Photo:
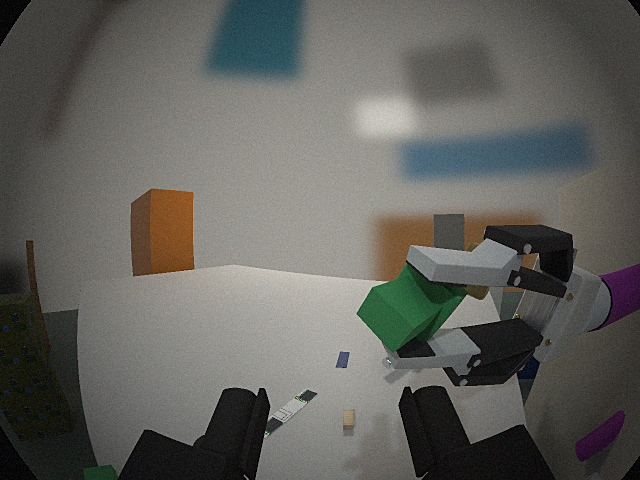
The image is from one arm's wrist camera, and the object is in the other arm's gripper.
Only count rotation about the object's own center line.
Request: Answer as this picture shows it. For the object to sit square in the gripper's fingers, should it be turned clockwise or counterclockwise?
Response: Counterclockwise
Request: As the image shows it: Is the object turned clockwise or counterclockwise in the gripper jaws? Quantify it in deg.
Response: 16° clockwise
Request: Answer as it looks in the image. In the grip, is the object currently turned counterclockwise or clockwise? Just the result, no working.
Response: Clockwise
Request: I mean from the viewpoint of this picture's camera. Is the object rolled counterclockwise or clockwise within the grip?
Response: Clockwise
